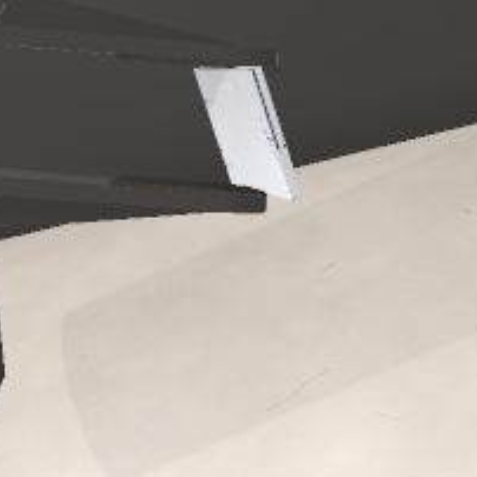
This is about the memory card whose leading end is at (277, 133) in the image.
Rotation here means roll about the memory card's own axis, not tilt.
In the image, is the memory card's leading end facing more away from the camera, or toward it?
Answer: toward
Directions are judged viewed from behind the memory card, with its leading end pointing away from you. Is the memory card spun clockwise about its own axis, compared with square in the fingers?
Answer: yes
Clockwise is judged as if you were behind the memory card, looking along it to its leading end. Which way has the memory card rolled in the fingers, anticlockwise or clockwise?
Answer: clockwise
